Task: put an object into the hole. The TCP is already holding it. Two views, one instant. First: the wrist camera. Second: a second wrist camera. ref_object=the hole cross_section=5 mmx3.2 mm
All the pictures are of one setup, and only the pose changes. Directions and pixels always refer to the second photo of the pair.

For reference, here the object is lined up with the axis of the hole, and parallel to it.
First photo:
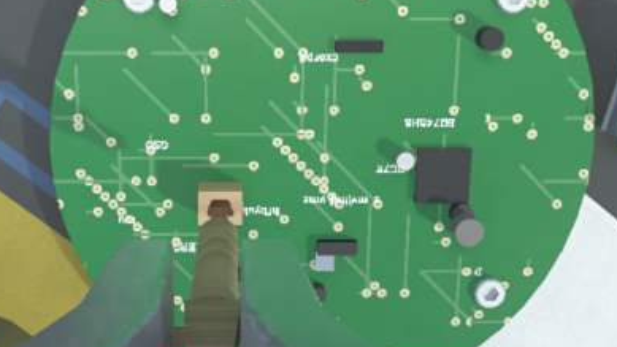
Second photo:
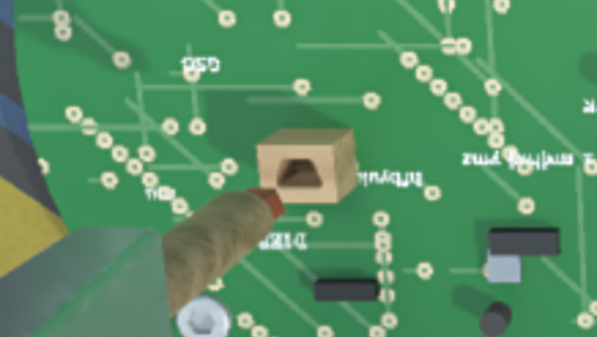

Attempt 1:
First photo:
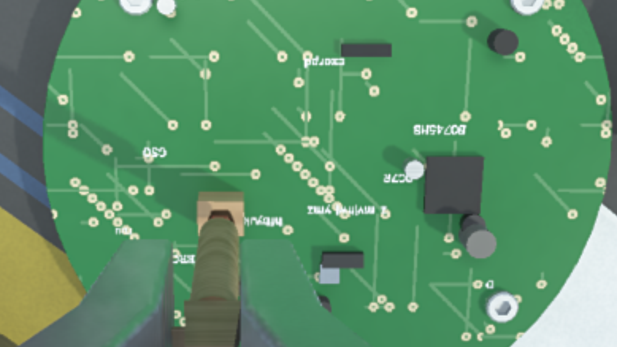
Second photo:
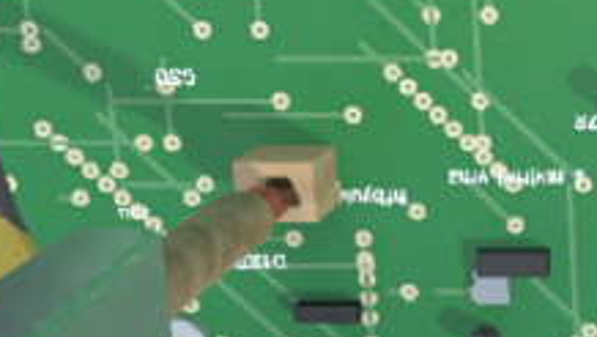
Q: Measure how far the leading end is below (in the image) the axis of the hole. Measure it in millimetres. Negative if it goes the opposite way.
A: 0.0
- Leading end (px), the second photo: (264, 200)
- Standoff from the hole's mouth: 3.2 mm

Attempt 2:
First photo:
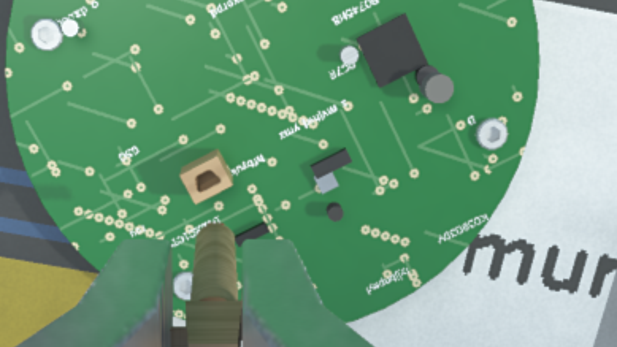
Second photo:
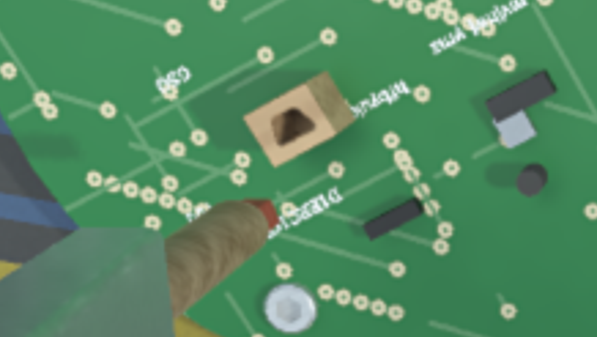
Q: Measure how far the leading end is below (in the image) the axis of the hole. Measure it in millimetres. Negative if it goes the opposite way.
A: 4.8
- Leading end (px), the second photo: (258, 211)
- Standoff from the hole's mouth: 20.0 mm
